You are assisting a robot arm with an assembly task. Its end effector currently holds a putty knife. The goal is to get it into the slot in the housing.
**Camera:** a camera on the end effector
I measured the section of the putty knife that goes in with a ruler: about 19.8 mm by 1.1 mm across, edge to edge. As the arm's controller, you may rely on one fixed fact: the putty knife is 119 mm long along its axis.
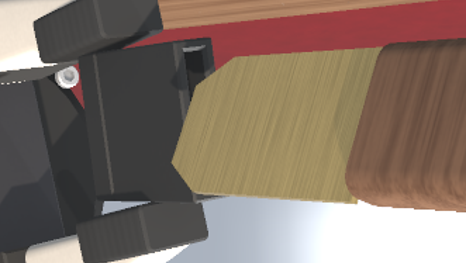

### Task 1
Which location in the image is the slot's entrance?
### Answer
(203, 119)
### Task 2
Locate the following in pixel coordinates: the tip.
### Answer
(185, 124)
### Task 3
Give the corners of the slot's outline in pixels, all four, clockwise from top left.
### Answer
(185, 51), (203, 49), (221, 186), (203, 189)
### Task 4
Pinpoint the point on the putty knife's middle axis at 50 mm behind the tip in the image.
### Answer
(422, 124)
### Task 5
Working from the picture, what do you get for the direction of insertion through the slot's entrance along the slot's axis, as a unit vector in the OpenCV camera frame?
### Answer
[-0.66, 0.06, 0.75]
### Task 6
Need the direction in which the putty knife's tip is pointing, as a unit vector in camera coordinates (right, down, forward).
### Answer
[-0.69, 0.03, 0.72]
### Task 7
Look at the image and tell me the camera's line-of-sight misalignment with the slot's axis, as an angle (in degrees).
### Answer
31°
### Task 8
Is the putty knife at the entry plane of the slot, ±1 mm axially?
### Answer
no
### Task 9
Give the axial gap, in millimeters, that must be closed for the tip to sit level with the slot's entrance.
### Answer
17.2 mm
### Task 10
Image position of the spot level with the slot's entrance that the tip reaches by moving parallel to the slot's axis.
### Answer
(126, 128)
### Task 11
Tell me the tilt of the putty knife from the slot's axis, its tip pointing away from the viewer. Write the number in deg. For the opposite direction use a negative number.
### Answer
-2
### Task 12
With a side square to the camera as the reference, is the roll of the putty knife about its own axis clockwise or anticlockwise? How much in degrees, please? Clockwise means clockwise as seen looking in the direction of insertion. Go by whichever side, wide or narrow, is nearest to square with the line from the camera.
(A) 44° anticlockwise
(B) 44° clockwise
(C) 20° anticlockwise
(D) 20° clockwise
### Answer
D
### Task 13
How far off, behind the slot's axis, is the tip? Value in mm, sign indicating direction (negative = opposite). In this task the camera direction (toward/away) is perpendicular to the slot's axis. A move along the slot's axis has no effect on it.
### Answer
-13.6
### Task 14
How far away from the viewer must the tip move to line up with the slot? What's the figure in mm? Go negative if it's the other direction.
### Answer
13.6
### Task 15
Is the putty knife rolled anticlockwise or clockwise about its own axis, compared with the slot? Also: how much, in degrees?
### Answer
clockwise, 28°
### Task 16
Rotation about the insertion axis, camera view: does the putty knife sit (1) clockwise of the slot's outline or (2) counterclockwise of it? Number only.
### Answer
1
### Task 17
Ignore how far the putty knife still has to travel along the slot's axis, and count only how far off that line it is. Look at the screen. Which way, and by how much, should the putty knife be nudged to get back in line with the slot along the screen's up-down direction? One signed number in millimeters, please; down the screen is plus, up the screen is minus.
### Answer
-0.6 mm
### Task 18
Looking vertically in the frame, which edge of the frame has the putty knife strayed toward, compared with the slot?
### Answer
The bottom edge
